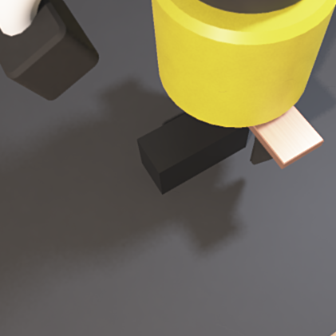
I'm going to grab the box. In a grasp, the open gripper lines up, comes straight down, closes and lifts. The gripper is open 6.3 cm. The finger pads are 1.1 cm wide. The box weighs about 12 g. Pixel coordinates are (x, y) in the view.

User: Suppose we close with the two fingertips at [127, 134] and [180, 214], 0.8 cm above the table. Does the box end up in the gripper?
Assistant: Yes.
